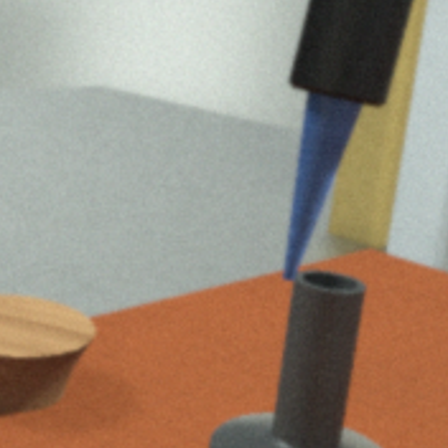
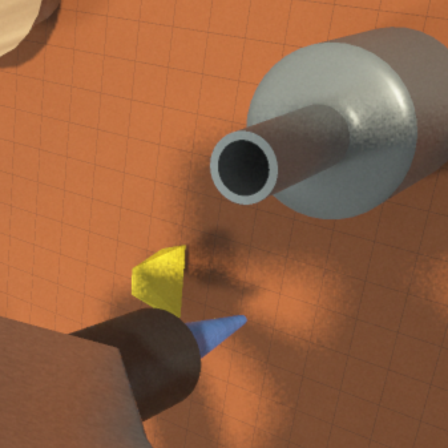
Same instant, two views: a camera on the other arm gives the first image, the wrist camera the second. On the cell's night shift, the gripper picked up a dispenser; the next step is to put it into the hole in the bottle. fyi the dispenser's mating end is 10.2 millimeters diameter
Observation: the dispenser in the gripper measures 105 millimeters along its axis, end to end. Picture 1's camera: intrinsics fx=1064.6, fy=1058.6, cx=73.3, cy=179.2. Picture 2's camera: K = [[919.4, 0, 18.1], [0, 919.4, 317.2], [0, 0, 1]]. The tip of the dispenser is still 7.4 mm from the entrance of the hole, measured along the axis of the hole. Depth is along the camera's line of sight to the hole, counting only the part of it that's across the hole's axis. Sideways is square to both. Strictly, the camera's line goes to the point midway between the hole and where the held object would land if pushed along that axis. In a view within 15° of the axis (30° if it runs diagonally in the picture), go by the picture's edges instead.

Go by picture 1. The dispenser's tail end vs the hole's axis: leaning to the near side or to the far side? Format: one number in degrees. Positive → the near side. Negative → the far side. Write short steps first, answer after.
If it were straight, the dispenser would be seen about 73° from end-on
It's seen about 80° from end-on
Its tail end leans 80 - 73 = 7° to the far side, so its tip points to the near side
=> -7
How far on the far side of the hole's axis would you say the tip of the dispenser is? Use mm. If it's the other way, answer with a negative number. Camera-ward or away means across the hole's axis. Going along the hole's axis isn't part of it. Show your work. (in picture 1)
Picture 1: tip at x=287, y=279, hole at x=329, y=281
Picture 2: tip at x=241, y=319, hole at x=243, y=168
Let g be the gap along the axis, d the offset away from picture 1's camera, and s the offset to the right in picture 1
s ≈ -7.9 mm
In picture 1 it looks -1.0 mm out along the axis: 0.96 g + 0.28 d + 0.01 s = -1.0
In picture 2 it looks 28.1 mm across the axis (down is positive): -1.0 d + 0.02 s = 28.1
Solving: g = 7.3 mm, d = -28.3 mm
=> -28.3
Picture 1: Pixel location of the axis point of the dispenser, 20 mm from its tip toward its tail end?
x=315, y=174
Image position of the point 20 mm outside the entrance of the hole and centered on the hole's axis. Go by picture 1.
x=344, y=188
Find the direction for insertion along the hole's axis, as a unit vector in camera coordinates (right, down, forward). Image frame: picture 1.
[-0.09, 0.97, 0.22]
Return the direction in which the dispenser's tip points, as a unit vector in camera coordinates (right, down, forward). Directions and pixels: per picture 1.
[-0.22, 0.97, 0.14]
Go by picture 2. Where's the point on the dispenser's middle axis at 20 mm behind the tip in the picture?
x=195, y=339
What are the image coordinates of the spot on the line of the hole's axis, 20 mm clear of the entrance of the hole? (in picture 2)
x=191, y=189
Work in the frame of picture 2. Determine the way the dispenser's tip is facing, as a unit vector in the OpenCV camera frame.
[0.61, -0.18, 0.77]
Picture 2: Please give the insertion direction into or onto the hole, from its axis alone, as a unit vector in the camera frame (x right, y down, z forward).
[0.65, -0.31, 0.70]
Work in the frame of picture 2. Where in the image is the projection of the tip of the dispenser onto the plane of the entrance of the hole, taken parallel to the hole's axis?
x=258, y=308
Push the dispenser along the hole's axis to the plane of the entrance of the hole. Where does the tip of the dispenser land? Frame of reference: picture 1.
x=282, y=317
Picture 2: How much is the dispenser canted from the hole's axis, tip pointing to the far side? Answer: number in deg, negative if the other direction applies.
7
